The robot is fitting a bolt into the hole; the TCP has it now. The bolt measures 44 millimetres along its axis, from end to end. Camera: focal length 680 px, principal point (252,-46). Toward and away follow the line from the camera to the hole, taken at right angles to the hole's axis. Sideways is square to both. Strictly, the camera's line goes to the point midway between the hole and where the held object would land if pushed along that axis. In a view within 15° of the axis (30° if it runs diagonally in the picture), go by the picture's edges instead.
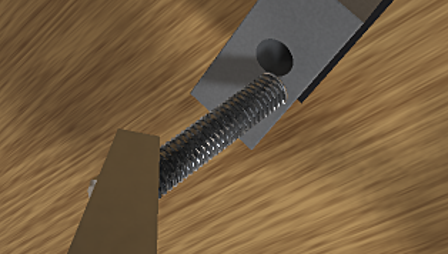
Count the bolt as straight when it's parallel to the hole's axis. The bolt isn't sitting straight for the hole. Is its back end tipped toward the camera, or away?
Away

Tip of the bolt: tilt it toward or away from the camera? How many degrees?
Away, 18°

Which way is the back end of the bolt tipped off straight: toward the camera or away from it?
The back end is tipped away from the camera.

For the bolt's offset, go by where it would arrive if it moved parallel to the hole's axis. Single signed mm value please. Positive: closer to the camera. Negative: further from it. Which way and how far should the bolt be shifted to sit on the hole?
1.8

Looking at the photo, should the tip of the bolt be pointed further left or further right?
It should be pointed further left.

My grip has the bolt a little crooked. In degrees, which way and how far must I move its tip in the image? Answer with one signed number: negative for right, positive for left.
9°

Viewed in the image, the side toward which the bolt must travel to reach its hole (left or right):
Left

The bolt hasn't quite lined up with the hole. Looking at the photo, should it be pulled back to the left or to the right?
It should be pulled back to the left.
